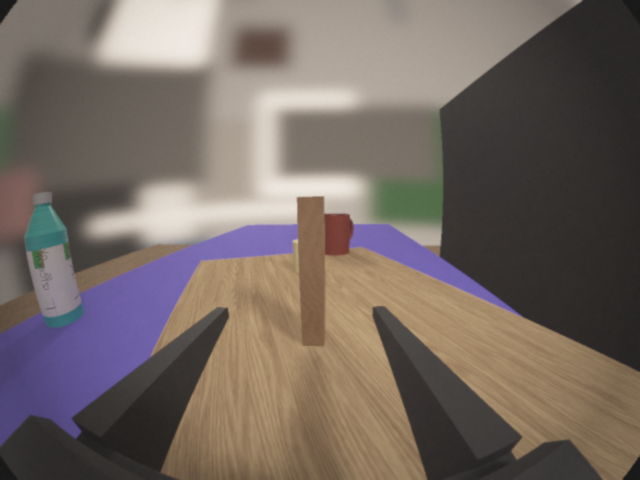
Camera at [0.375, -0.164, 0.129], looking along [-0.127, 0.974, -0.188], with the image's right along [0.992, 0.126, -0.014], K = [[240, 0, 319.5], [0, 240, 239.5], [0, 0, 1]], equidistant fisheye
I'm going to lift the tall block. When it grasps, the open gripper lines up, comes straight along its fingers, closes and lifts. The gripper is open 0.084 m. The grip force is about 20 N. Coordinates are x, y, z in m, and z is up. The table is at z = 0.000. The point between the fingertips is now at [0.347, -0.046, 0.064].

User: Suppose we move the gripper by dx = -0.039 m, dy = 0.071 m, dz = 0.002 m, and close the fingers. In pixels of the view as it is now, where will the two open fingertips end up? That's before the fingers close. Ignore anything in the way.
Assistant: [226, 269] and [320, 269]

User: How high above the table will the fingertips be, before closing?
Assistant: 0.066 m

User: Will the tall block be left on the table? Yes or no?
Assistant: Yes

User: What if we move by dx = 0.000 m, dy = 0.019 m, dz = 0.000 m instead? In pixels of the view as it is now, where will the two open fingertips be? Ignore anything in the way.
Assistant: [241, 298] and [370, 297]

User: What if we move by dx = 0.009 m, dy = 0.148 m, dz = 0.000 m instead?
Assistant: [297, 252] and [369, 251]

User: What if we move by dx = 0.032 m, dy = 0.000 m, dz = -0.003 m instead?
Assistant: [280, 322] and [424, 314]
